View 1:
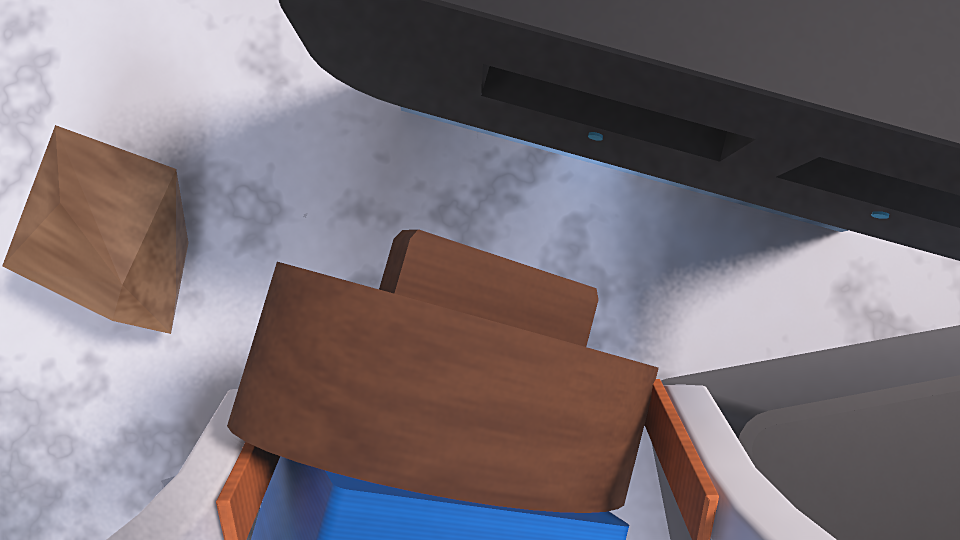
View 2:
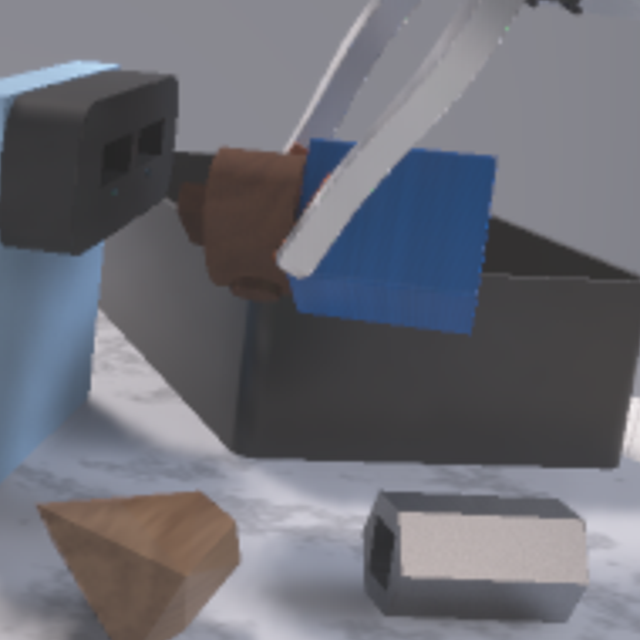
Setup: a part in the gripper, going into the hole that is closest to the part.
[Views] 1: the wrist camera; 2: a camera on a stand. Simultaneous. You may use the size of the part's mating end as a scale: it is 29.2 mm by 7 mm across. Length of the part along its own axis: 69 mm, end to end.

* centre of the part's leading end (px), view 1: [502, 260]
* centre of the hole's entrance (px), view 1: [609, 116]
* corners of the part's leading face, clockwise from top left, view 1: [401, 230], [418, 229], [596, 288], [570, 285]
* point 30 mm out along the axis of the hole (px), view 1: [546, 353]
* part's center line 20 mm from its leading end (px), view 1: [463, 402]
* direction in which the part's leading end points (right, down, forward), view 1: [0.27, -0.96, 0.08]
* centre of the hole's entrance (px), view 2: [117, 159]
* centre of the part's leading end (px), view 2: [185, 214]
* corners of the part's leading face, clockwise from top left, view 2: [180, 183], [195, 217], [190, 242], [175, 210]
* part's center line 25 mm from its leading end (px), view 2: [290, 226]
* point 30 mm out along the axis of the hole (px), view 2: [239, 172]
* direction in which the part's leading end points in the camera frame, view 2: [-0.94, -0.14, 0.30]
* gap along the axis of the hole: 20 mm
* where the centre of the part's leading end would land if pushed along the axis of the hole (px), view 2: [106, 204]
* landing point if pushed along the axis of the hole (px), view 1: [539, 125]
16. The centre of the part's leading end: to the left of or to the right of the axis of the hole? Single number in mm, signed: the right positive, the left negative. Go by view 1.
-8
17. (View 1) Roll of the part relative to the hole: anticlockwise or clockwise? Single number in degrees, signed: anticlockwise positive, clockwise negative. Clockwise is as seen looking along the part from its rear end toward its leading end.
-25
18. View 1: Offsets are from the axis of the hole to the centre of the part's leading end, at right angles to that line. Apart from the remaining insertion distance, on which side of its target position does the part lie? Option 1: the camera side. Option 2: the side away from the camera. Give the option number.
2
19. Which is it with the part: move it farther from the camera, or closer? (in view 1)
Move it closer to the camera, 10 mm.
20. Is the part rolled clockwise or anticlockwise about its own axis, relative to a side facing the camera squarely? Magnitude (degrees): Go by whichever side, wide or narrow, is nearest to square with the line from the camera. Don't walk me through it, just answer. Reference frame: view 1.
26° clockwise
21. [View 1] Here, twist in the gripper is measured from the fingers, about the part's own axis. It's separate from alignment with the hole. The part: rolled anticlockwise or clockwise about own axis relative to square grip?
clockwise
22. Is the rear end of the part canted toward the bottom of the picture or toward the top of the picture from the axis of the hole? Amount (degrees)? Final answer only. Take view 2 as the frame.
0°
